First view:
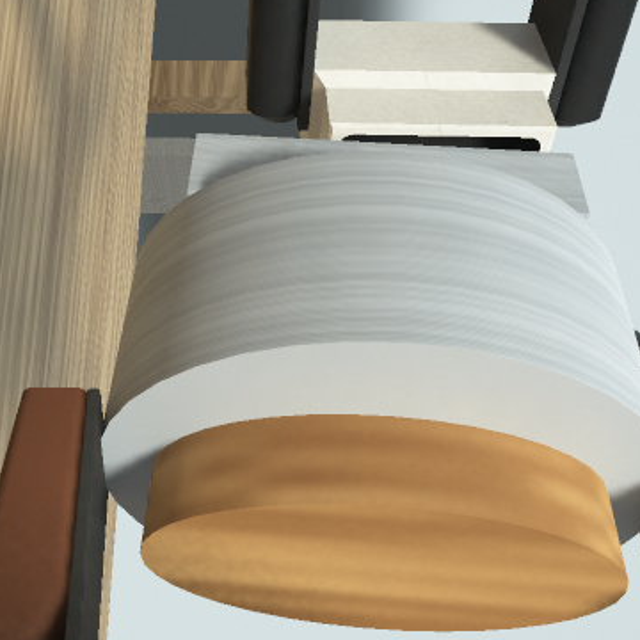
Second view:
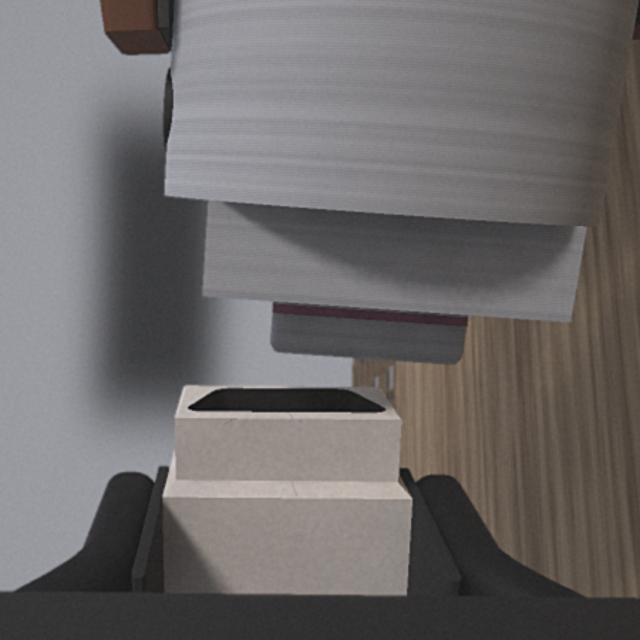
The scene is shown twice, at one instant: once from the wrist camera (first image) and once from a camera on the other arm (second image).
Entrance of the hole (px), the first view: [433, 172]
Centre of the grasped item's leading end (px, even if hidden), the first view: [365, 197]
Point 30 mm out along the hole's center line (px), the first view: [472, 340]
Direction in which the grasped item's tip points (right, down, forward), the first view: [0.10, -0.74, 0.66]
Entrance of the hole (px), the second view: [284, 399]
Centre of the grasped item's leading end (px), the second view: [360, 350]
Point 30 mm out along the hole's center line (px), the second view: [289, 162]
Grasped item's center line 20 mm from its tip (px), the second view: [377, 190]
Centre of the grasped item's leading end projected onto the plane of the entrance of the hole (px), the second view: [358, 402]
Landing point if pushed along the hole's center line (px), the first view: [360, 163]

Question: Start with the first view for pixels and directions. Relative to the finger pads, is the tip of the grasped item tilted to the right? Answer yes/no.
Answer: Yes

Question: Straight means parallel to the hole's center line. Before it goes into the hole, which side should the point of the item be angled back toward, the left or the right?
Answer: It should be angled back toward the left.

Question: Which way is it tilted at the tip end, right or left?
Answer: right

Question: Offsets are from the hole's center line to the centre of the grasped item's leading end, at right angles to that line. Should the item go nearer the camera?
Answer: No

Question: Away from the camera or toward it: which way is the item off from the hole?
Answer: toward

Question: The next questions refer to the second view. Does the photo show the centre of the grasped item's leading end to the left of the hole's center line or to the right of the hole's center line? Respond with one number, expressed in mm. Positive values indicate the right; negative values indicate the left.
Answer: 9

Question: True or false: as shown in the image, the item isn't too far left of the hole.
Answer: True
